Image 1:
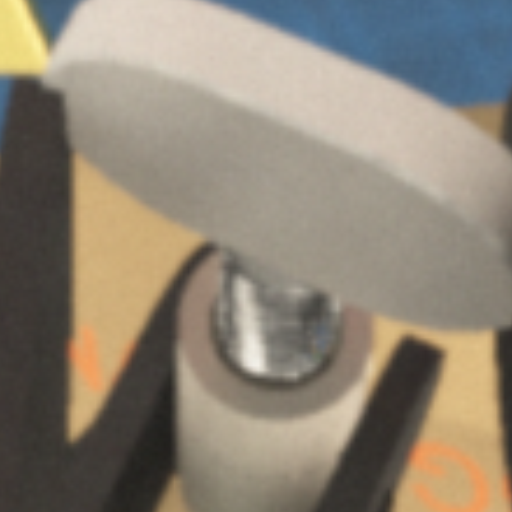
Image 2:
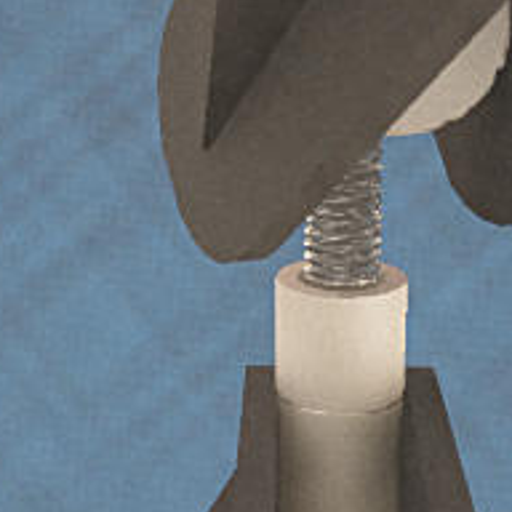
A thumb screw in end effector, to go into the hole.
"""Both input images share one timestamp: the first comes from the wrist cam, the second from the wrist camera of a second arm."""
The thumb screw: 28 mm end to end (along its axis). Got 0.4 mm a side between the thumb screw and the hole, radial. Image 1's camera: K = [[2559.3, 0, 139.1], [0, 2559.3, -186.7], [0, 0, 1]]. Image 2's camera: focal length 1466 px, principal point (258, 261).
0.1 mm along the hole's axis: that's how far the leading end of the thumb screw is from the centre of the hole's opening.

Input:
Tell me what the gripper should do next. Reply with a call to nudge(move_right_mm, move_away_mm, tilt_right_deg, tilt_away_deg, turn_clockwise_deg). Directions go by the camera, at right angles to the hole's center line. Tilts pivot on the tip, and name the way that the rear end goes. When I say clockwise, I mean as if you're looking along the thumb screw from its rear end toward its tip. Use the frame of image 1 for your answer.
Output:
nudge(0.0, 0.0, 0, 0, 0)
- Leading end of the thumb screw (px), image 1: (277, 324)
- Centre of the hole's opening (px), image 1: (276, 325)
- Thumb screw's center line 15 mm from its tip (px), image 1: (288, 205)
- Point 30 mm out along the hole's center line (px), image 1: (302, 58)
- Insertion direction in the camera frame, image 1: [0.01, 0.53, 0.85]
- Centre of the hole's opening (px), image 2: (341, 277)
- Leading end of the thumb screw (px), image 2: (341, 275)
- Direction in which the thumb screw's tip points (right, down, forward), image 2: [0.00, 0.95, 0.30]
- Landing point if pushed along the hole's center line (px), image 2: (341, 277)
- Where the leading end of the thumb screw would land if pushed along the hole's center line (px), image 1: (276, 325)
